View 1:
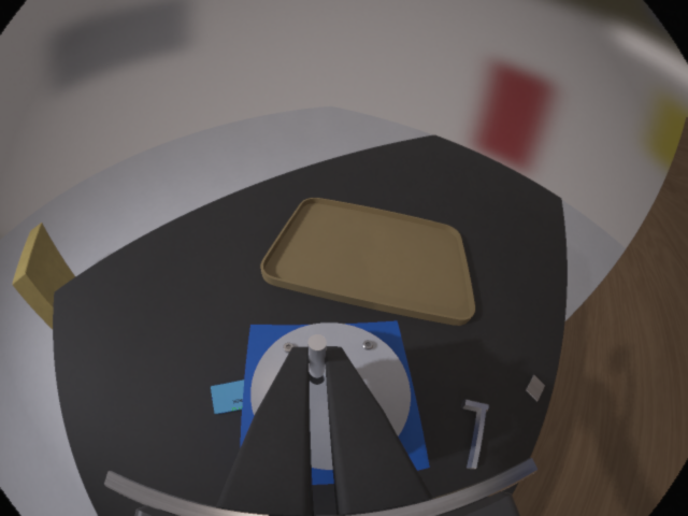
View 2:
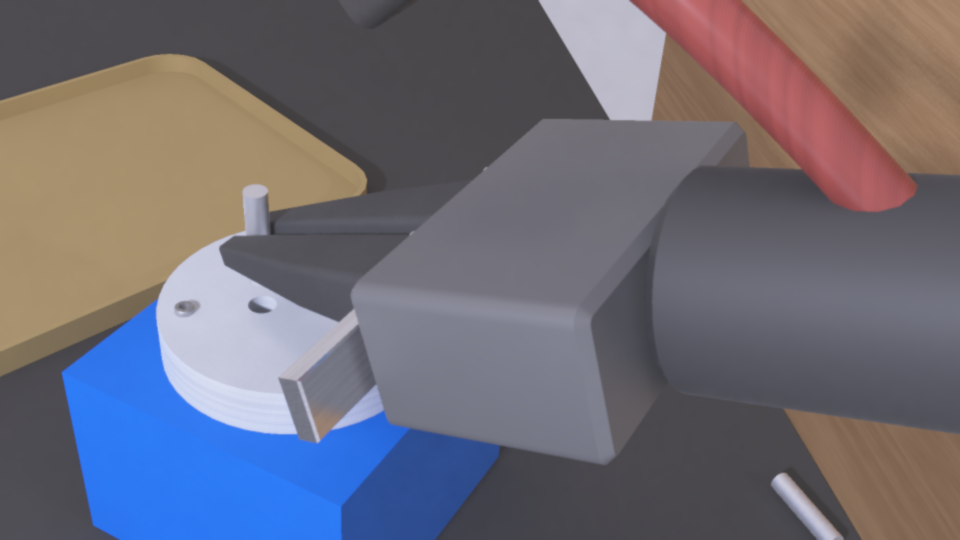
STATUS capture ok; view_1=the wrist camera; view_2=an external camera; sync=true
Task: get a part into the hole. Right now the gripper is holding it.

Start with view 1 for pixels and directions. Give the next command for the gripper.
It's lined up and straight, so guide it straight in.
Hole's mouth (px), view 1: (317, 377)
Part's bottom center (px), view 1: (317, 371)
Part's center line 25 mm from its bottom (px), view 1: (317, 347)
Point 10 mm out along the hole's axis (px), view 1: (317, 370)
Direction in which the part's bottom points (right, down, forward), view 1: [-0.06, 0.72, 0.69]
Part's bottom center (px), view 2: (261, 279)
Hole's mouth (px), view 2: (262, 304)
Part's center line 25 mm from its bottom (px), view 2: (256, 205)
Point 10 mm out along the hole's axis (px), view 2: (260, 277)
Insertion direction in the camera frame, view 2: [-0.06, 0.80, 0.60]
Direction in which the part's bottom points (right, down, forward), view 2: [-0.06, 0.80, 0.60]
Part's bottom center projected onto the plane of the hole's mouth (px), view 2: (263, 305)
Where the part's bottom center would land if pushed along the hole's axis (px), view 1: (317, 377)
